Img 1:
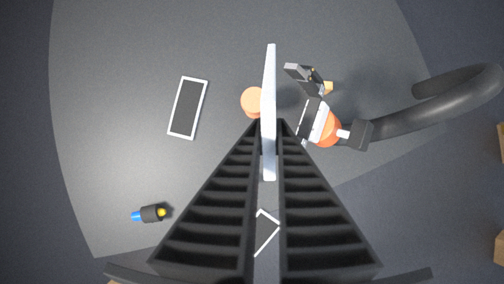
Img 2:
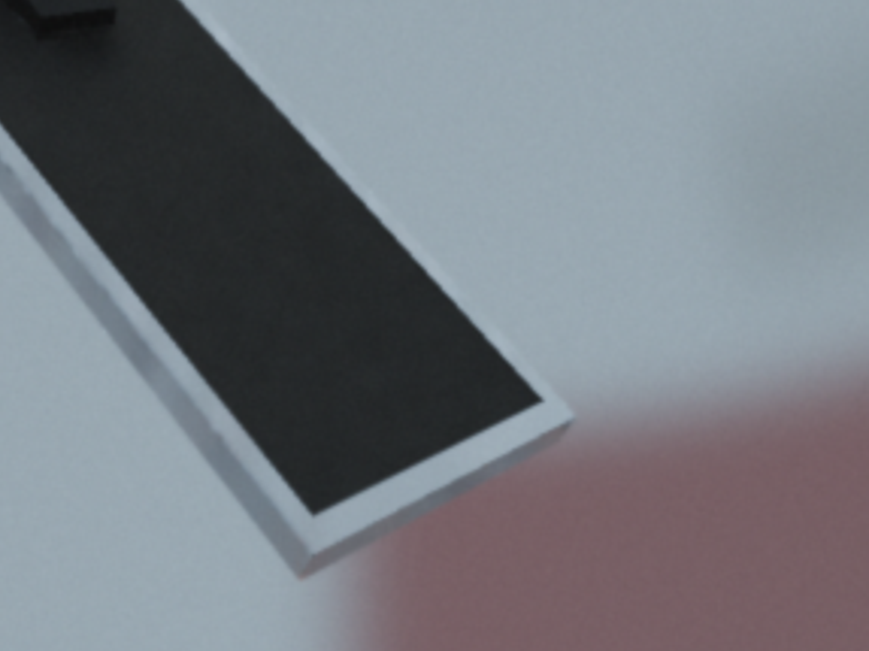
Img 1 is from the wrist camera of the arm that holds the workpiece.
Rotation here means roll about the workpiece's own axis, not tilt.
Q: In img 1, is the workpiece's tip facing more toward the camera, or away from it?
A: Away
